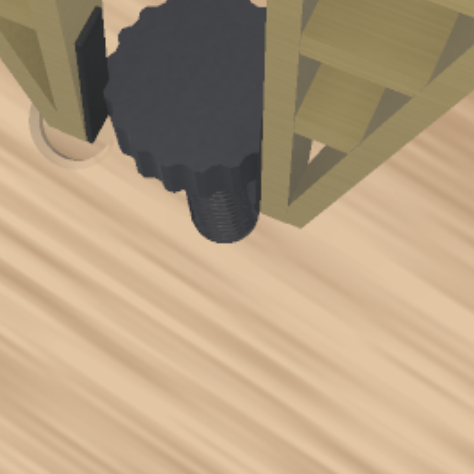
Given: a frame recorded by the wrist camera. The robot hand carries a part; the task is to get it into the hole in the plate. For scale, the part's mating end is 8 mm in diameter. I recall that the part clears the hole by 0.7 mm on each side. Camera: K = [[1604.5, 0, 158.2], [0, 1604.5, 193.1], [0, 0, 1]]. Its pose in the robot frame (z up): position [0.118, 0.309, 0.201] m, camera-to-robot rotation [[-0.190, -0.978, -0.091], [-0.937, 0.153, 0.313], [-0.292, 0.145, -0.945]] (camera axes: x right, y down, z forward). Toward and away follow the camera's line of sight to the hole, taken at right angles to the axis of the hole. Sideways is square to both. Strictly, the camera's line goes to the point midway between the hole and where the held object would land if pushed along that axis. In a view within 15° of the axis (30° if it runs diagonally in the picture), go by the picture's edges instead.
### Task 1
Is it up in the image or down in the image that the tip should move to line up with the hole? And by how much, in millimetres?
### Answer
up, 16.7 mm
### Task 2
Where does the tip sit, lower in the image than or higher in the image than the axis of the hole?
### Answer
lower
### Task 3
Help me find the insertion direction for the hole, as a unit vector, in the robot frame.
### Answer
[0.00, 0.00, -1.00]
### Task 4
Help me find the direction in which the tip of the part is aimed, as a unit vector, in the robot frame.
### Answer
[-0.47, 0.26, -0.85]
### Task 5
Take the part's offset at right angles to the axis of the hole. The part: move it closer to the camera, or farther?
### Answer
Farther
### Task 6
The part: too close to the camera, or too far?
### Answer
Too close
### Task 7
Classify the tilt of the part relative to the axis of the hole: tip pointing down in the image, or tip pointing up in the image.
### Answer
down
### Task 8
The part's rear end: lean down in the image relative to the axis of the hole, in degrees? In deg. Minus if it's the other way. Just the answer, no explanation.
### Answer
-23
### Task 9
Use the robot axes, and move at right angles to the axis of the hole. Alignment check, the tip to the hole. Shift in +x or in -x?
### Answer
+x
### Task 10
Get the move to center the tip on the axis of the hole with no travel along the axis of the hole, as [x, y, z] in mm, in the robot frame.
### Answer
[13.1, 17.5, 0.0]
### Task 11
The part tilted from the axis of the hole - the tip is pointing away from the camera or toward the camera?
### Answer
away
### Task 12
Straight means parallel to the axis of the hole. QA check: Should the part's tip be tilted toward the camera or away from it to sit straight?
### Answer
The tip should be tilted 23° toward the camera.
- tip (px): x=225, y=212
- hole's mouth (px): x=73, y=122
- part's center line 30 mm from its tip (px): x=207, y=100
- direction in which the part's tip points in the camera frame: [0.10, 0.37, 0.92]
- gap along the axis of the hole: 3.7 mm
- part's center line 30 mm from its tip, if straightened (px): x=146, y=261
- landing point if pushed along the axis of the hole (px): x=233, y=207
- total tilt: 32 degrees
